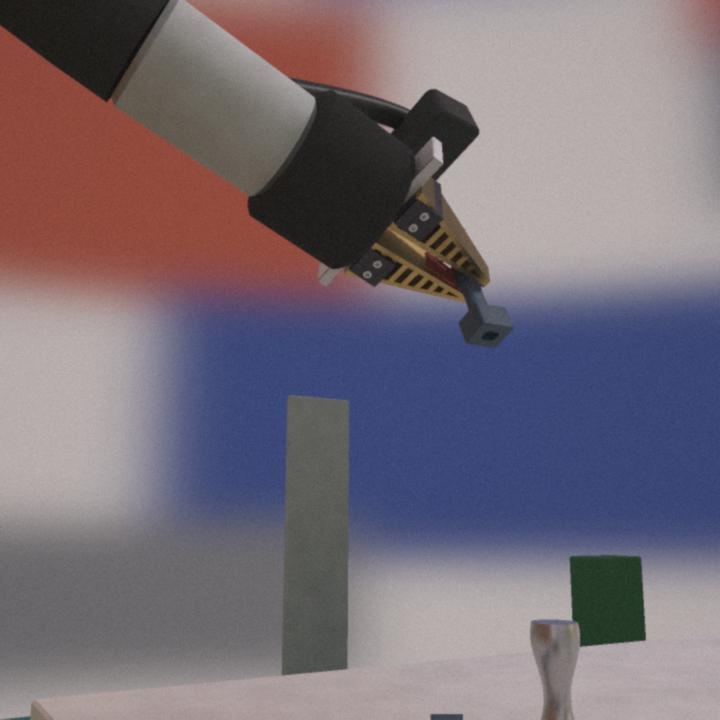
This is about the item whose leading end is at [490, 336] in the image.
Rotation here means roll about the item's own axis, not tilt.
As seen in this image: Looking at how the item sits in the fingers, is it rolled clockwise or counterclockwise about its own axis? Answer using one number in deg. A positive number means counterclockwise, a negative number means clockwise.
11.9

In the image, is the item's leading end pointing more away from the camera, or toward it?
Toward

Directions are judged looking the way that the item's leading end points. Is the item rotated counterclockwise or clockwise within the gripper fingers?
Clockwise

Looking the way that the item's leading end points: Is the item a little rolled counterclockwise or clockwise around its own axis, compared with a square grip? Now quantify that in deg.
11.9° clockwise

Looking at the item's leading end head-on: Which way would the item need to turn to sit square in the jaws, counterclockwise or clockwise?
Clockwise
